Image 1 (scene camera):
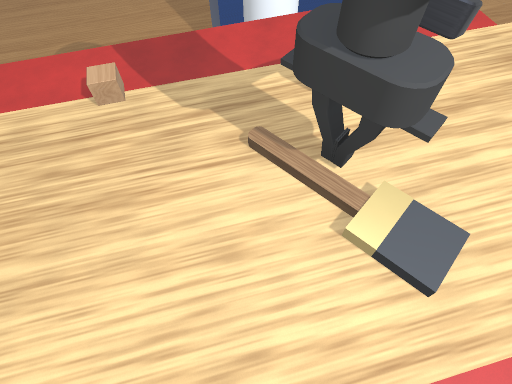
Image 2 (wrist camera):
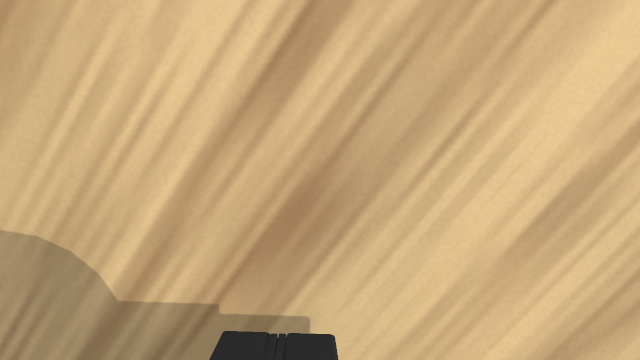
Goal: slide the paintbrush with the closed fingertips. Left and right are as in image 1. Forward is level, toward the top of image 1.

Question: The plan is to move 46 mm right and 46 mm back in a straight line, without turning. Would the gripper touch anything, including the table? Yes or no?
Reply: Yes
